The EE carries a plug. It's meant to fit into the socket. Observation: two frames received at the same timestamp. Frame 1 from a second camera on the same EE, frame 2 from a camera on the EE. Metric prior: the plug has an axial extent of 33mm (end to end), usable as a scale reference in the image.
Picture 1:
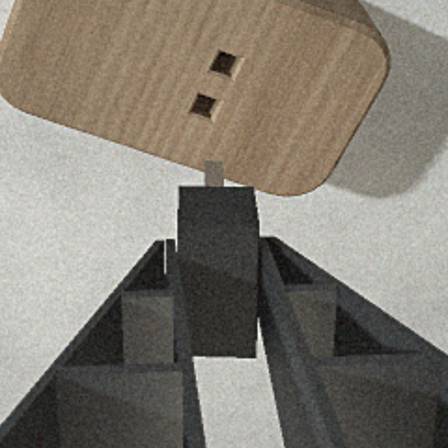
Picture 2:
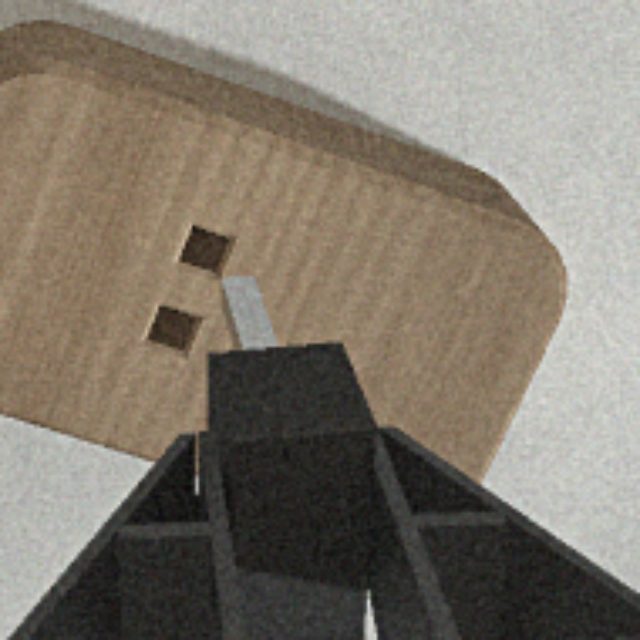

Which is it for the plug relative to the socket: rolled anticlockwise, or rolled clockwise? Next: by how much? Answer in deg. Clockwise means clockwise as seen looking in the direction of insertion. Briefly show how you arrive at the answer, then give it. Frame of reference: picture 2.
Across its leading end, its midline runs from (221, 338) to (253, 335)
Matched to the socket, that would run from (222, 332) to (251, 340)
So it's rolled about 23° anticlockwise
=> 23° anticlockwise
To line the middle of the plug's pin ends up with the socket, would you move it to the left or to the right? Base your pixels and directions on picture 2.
left
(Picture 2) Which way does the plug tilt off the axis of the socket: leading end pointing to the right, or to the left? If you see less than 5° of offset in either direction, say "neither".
neither
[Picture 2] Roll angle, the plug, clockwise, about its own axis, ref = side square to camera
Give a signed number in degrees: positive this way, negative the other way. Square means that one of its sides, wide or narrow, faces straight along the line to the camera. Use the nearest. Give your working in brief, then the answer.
Across its leading end, its midline runs from (221, 338) to (253, 335)
Square to the camera, that would run from (221, 341) to (252, 332)
So it's rolled about 15° clockwise
=> 15
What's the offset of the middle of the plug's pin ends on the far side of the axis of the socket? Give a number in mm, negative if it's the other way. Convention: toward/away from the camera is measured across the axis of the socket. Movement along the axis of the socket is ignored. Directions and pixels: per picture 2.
-7.5
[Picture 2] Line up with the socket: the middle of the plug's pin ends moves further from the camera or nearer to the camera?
further
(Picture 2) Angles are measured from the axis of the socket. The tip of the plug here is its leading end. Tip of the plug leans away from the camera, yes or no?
No
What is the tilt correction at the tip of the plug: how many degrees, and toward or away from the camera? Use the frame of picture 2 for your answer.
9° away from the camera
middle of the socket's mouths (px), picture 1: (215, 86)
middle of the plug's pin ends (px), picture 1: (213, 196)
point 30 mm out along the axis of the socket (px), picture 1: (228, 160)
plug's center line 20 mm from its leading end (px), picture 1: (215, 250)
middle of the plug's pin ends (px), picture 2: (237, 336)
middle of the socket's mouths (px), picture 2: (188, 291)
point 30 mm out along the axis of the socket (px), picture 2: (211, 403)
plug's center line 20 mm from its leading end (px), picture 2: (273, 454)
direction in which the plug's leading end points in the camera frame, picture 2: [-0.11, -0.39, 0.92]
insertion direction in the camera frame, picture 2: [-0.05, -0.25, 0.97]
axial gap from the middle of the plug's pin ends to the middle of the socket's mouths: 30.4 mm
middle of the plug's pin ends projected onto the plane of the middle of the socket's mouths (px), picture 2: (209, 232)
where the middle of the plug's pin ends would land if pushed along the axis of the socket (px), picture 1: (202, 117)
